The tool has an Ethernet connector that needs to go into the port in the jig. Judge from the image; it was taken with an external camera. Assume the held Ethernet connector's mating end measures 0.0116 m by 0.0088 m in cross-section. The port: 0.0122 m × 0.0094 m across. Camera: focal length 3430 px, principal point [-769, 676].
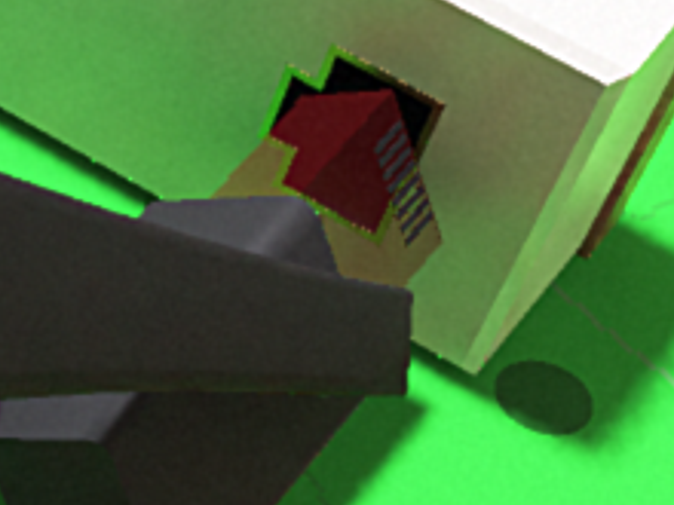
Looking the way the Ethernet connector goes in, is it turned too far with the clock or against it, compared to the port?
Against it
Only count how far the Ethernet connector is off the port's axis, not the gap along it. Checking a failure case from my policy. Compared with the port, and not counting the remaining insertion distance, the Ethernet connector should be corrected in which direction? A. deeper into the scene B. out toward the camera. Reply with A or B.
A
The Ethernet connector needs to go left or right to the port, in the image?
Left
